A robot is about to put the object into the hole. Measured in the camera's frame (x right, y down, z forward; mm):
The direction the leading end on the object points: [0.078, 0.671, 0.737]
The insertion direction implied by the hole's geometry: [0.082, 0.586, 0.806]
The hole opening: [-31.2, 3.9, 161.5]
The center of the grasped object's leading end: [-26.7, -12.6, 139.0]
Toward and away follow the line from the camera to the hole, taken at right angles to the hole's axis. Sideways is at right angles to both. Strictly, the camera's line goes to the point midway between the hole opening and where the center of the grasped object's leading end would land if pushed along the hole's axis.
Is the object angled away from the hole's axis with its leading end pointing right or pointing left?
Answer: Left

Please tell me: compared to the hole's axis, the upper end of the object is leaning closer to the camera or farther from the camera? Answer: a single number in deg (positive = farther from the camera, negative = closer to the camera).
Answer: 6

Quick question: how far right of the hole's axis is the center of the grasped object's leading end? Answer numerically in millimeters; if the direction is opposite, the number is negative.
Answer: 6.3
